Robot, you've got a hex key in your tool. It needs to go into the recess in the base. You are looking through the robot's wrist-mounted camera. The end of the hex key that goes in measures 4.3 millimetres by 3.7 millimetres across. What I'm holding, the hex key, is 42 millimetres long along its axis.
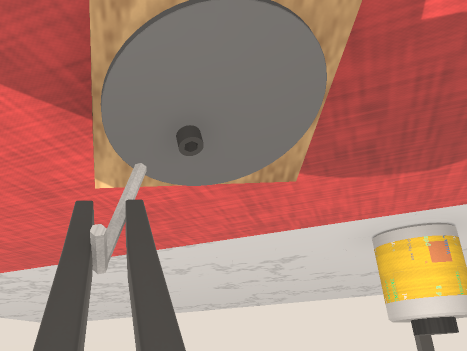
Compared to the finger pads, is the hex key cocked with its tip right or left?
right
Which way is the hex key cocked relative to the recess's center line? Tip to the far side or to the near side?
far side
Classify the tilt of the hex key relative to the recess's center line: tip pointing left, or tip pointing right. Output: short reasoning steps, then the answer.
Tip at [141, 167]
30 mm back along its center line: [111, 236]
If it were straight, that would be at [150, 240]
The difference has a component of 37.8 px left
At about 3.55 px/mm, that's 37.8 / 3.55 = 10.6 mm
Its tail end leans asin(10.6 / 30) = 21° that way, so its tip points right
Answer: right
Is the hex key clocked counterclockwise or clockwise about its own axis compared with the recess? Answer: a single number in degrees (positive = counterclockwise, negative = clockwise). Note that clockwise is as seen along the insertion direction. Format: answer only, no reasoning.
+1
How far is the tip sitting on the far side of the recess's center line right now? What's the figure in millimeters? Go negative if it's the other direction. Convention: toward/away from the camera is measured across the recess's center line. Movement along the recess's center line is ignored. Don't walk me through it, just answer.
-3.8
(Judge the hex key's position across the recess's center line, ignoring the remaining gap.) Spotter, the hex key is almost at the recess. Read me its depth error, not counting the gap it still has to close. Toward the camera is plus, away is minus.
+3.8 mm
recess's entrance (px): [191, 146]
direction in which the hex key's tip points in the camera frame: [0.30, -0.69, 0.66]
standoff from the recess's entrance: 9.3 mm
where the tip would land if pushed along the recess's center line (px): [138, 148]
